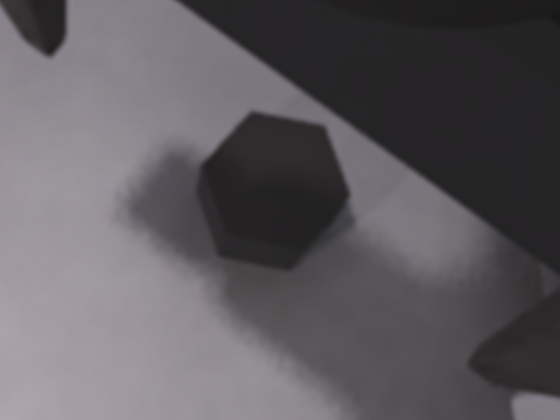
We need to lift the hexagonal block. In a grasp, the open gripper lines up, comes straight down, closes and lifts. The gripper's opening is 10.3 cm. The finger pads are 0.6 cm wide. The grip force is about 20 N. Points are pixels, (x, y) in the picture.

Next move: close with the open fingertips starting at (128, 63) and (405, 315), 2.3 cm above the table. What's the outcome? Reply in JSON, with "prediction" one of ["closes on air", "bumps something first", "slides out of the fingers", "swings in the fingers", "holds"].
{"prediction": "holds"}
